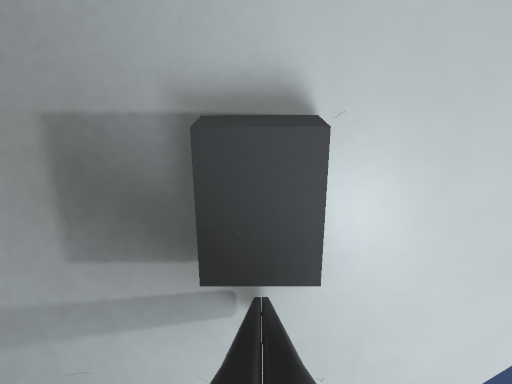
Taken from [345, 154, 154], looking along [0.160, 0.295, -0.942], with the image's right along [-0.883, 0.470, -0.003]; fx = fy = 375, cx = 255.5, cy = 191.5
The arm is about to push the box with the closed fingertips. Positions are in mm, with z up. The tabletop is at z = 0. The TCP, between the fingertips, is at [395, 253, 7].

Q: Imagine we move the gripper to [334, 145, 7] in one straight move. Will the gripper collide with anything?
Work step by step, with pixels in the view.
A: Path of the gripper's tip: [261, 308] to [272, 17]
Height above the table: 7 mm to 7 mm
After 18 mm, a finger hits the box at [280, 286].
Answer: Yes.
